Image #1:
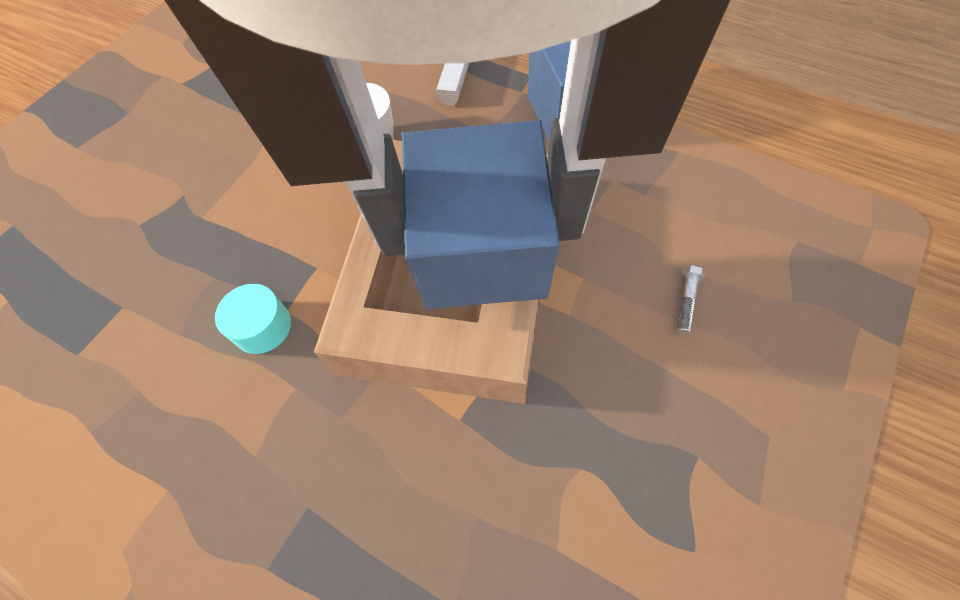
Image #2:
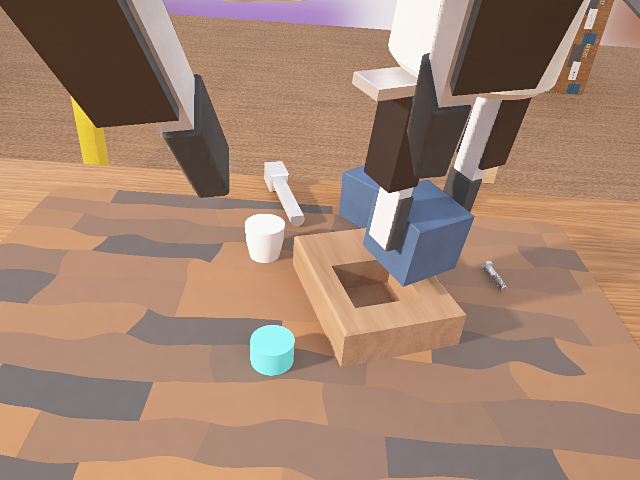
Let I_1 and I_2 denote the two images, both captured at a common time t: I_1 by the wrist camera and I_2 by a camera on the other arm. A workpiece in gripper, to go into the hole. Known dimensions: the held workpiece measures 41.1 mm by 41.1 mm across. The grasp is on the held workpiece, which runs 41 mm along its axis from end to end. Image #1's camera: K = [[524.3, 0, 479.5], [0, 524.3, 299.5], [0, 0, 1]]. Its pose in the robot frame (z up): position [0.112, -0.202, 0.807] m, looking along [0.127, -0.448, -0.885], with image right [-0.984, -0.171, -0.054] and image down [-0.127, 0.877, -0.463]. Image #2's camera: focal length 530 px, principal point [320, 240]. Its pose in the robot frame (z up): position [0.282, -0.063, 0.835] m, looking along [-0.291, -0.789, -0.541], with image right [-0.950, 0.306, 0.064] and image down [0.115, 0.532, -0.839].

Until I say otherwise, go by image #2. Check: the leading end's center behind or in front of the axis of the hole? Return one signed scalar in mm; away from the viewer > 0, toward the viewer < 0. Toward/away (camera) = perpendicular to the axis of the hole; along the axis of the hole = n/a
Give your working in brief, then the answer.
Image #2: leading end at [408, 257], hole at [374, 281]
Image #1: leading end at [482, 249], hole at [432, 264]
Let g be the gap along the axis, d the offset away from image #2's camera, and s the offset to the right in image #2
s ≈ 17.7 mm
In image #2 it looks 17.7 mm out along the axis: 0.8 g + 0.59 d - 0.02 s = 17.7
In image #1 it looks 18.1 mm across the axis (right is positive): 0.81 d + 0.58 s = 18.1
Solving: g = 15.4 mm, d = 9.7 mm
Final answer: 9.7
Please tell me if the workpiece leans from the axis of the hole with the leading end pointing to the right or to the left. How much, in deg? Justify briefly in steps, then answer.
Leading end at [408, 257]
30 mm back along its center line: [419, 218]
If it were straight, that would be at [415, 215]
The difference has a component of 4.4 px to the right
At about 1.73 px/mm, that's 4.4 / 1.73 = 2.5 mm
Its top leans asin(2.5 / 30) = 5° that way, so its leading end points to the left
Final answer: 5° left
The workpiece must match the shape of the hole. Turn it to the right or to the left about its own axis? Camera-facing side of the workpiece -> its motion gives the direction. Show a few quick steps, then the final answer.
Across its leading end, its midline runs from [388, 238] to [428, 277]
Matched to the hole, that would run from [395, 237] to [422, 279]
So it's rolled about 14° to the right
Final answer: Left
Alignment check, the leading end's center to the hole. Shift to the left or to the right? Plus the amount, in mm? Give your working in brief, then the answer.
Leading end at [408, 257], hole at [374, 281]
Gap along the axis ≈ 15.4 mm
Pushed straight in, it lands at [404, 277]
Its miss has a component of 28.4 px to the right
Scale that way ≈ 1.61 px/mm
Offset = 28.4 / 1.61 = 17.6 mm
Final answer: 17.6 mm left
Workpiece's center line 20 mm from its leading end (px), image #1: [479, 221]
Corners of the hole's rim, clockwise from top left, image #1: [392, 213], [497, 225], [478, 322], [363, 307]
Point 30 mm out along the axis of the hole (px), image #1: [420, 217]
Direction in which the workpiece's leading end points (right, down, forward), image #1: [0.04, 0.36, 0.93]
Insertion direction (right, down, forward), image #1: [0.05, 0.46, 0.88]
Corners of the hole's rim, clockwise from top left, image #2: [331, 265], [392, 257], [421, 297], [355, 308]
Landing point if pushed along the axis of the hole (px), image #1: [484, 272]
